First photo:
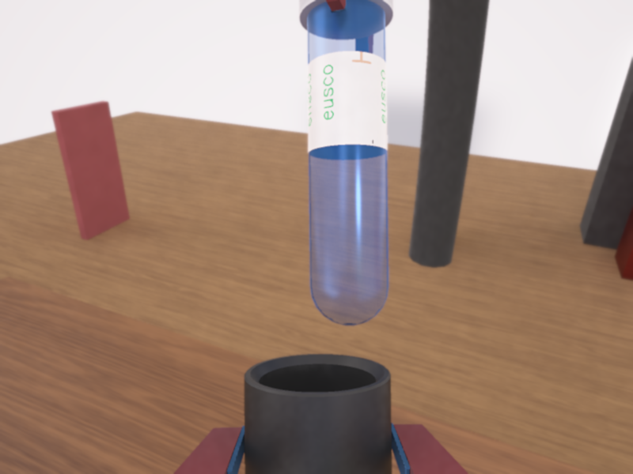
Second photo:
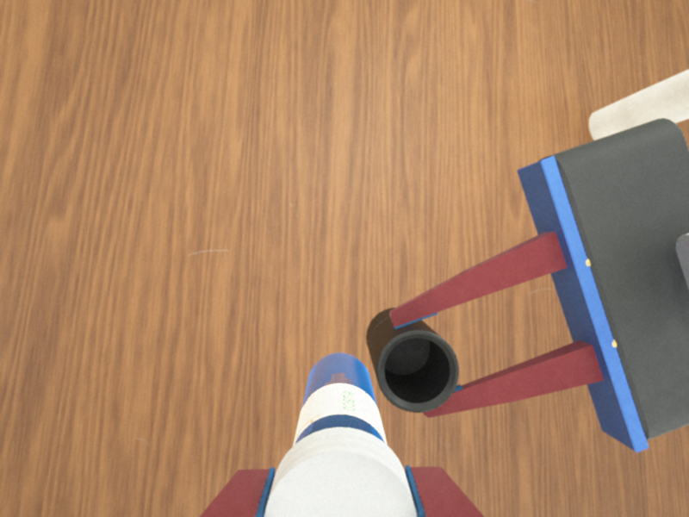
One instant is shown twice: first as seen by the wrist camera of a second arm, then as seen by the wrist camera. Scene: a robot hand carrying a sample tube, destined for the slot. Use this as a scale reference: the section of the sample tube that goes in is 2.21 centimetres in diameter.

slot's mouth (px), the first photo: (317, 370)
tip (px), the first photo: (349, 324)
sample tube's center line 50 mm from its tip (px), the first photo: (347, 147)
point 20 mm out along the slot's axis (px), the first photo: (316, 279)
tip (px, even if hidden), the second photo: (339, 376)
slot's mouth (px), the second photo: (417, 371)
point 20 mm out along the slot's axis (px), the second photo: (427, 386)
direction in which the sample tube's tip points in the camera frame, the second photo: [-0.01, -0.03, 1.00]
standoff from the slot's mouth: 4.9 mm
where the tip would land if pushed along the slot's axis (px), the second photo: (339, 373)
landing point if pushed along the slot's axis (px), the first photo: (349, 342)
